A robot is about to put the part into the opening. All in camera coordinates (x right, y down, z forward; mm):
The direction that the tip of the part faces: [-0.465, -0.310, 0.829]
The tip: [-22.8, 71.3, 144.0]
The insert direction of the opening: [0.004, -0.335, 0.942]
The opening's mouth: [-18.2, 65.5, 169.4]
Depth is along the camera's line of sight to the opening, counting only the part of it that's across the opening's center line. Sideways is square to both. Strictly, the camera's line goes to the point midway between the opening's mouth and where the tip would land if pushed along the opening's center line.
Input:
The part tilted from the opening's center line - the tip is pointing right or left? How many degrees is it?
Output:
left, 28°
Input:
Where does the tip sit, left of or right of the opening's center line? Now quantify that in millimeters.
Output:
left, 5 mm
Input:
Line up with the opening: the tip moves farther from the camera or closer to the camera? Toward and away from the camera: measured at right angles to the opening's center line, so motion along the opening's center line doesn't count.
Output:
farther
